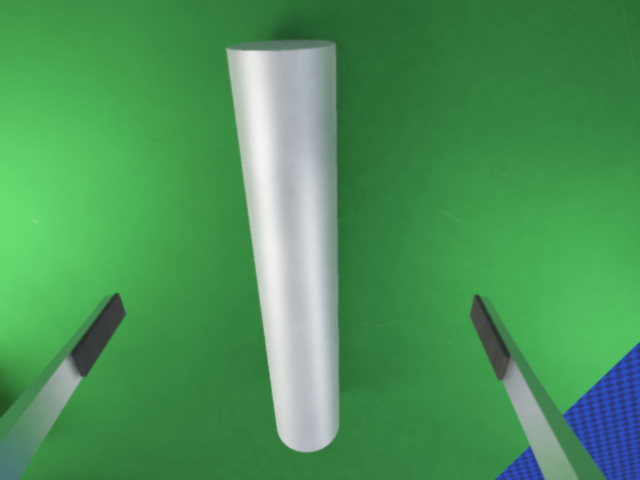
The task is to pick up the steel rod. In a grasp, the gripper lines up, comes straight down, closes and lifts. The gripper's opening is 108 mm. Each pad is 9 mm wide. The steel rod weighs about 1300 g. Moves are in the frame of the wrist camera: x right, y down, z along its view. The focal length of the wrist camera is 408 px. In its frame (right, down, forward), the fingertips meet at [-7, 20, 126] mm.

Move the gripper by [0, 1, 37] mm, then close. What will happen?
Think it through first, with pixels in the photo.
Open fingertips: [166, 291] and [436, 292]
Their height above the table: 27 mm
Way in: clear.
The fingers overlap it by 6 mm from their tips.
They meet a corner or a slope.
That's too steep for friction to hold.
Answer: It slips out of the fingers as they lift.
